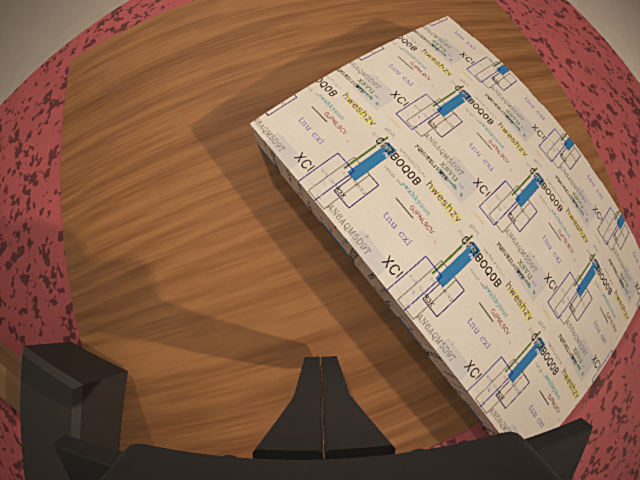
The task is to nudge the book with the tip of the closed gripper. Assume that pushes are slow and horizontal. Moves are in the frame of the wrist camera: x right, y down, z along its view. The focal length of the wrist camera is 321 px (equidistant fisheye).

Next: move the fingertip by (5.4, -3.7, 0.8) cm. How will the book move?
It slides along with almost no turn.
